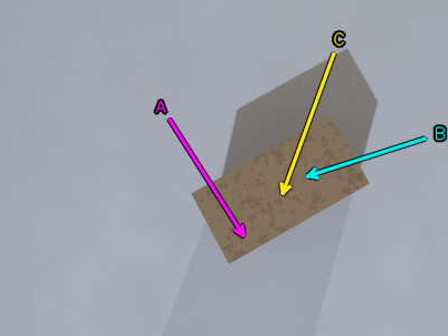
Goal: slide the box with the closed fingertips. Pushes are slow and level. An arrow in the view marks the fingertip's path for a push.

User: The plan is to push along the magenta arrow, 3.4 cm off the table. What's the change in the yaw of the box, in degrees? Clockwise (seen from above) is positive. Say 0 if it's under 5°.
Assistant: -51
